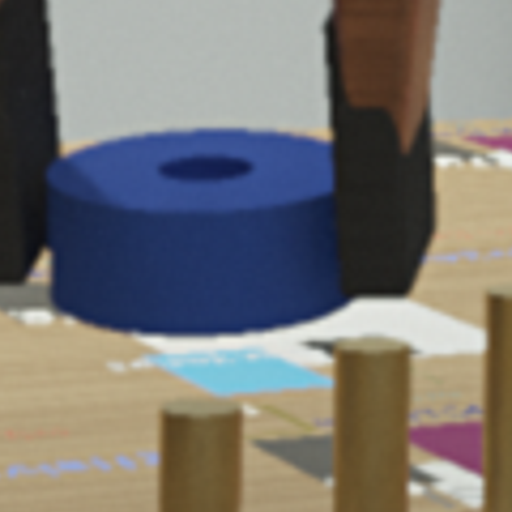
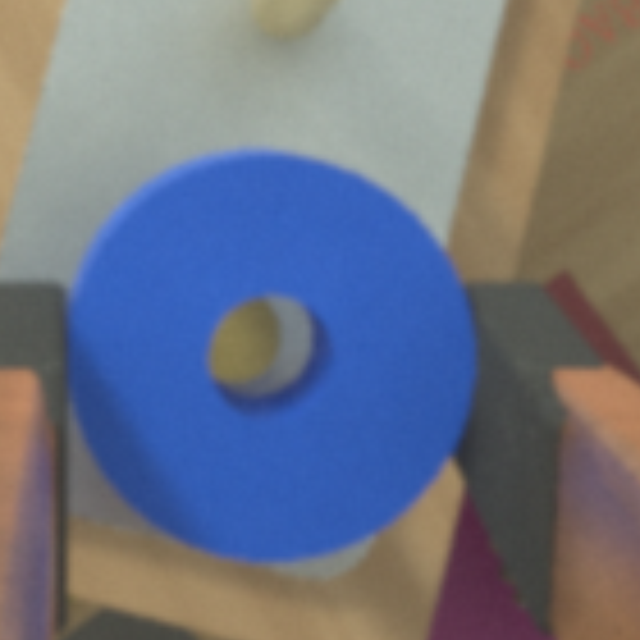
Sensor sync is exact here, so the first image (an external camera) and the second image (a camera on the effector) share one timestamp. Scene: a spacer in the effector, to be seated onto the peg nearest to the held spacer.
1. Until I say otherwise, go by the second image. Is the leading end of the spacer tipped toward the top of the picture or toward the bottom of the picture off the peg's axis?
Up

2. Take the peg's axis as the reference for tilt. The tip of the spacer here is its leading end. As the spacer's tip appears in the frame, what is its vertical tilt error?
Tip tilted up

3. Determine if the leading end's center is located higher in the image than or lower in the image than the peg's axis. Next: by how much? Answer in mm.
Lower, 0.1 mm

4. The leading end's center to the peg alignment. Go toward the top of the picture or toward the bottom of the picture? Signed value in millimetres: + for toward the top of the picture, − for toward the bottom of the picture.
+0.1

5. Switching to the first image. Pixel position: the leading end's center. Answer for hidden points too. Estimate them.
(207, 291)

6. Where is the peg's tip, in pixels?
(201, 406)

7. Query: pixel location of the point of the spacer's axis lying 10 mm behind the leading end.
(206, 189)

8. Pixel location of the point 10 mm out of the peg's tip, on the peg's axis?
(202, 301)

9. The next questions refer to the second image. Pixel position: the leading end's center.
(253, 337)

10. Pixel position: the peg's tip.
(234, 334)

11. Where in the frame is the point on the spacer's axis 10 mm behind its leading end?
(268, 354)

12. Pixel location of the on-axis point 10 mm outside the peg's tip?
(245, 335)

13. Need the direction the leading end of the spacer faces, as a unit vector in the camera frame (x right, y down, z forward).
[-0.01, 0.00, 1.00]

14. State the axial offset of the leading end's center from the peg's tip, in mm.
11.0 mm

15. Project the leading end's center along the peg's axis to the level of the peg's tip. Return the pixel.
(240, 335)

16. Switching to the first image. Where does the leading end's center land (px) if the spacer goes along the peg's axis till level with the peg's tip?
(206, 407)

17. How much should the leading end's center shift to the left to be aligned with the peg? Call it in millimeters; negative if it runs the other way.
+0.5

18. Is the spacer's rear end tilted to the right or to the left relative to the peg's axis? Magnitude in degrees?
Left, 1 deg

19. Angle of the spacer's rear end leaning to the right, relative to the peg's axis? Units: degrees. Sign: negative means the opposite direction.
-1
